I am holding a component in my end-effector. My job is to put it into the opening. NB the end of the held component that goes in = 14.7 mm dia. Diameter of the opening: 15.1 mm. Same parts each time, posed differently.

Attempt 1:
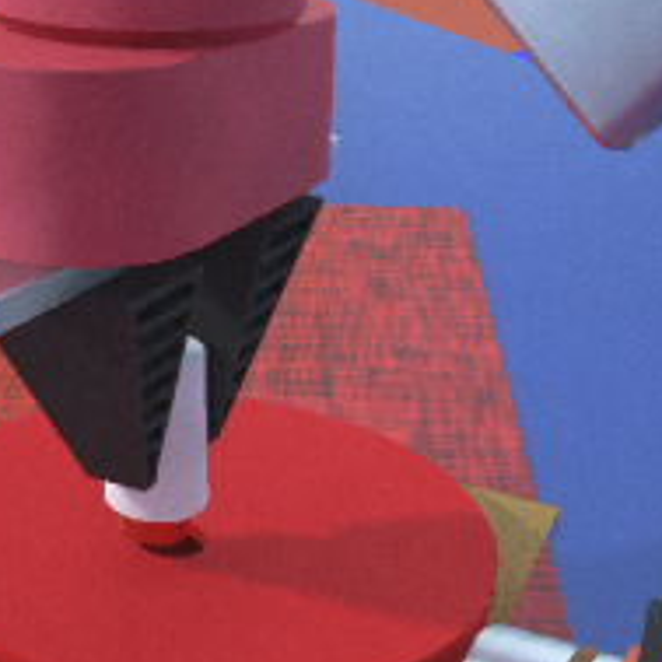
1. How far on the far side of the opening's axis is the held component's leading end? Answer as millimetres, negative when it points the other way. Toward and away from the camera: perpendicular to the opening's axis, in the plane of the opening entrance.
-5.0
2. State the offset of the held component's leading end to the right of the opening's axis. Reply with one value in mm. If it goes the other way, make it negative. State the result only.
-3.7

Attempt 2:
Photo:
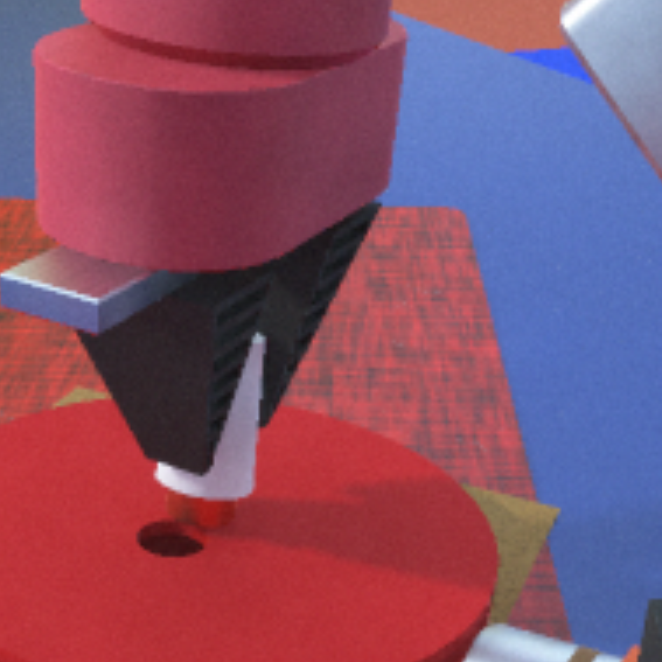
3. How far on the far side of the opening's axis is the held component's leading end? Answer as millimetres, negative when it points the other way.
8.3
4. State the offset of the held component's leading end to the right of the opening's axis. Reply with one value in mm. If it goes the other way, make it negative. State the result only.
5.5

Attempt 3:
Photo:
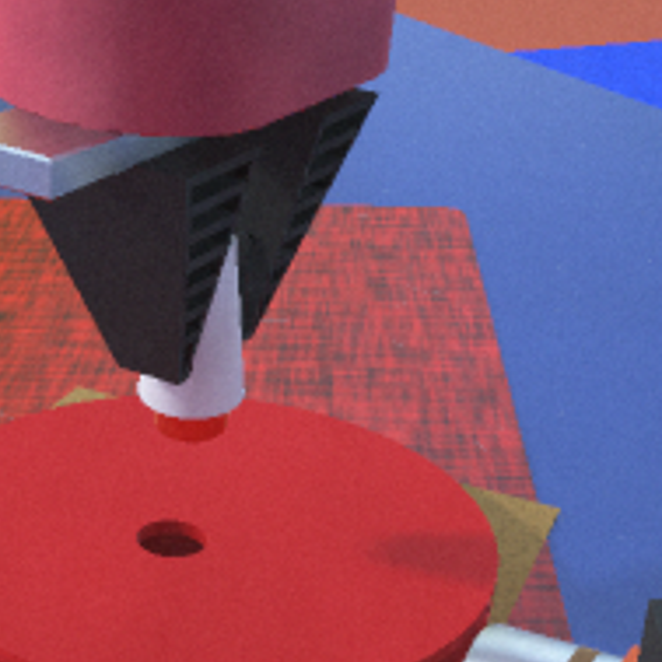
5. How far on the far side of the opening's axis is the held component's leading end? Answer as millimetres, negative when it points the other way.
1.1
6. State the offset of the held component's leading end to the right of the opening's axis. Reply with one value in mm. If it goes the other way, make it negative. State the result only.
2.7
